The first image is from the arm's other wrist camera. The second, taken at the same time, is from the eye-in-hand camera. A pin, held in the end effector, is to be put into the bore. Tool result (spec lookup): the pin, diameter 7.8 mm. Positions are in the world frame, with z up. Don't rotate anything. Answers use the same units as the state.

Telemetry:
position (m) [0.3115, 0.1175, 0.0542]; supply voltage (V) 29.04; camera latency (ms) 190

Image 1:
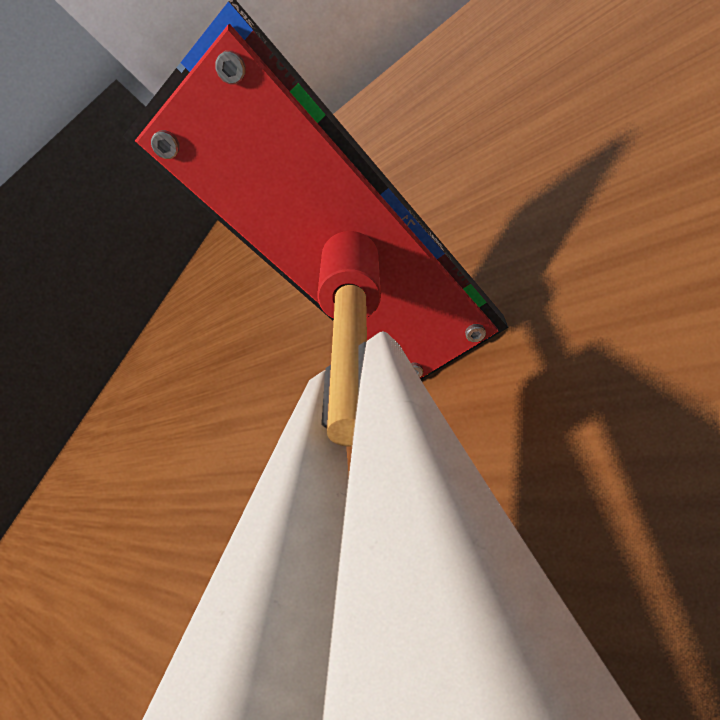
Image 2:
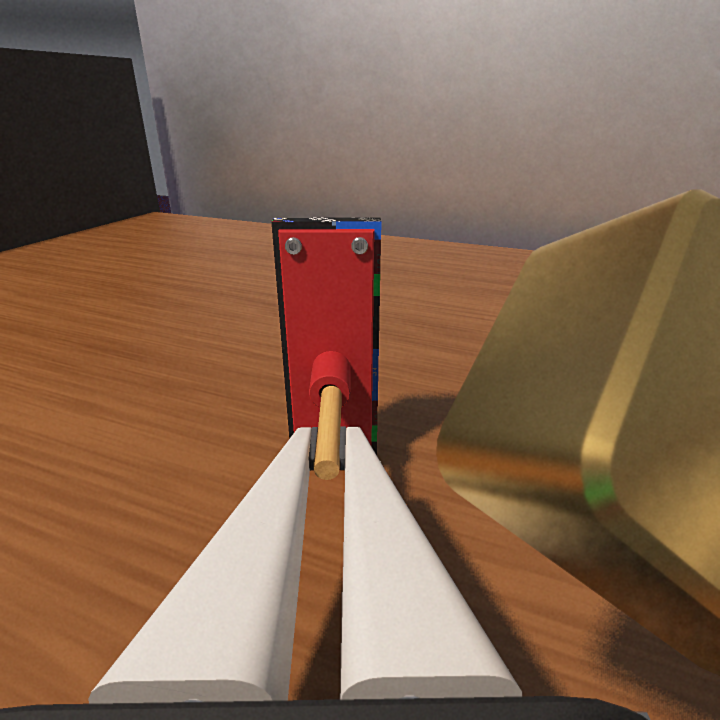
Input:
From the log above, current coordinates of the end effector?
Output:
[0.3115, 0.1175, 0.0542]
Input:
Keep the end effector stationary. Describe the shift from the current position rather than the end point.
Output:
[0.0000, 0.0000, 0.0000]
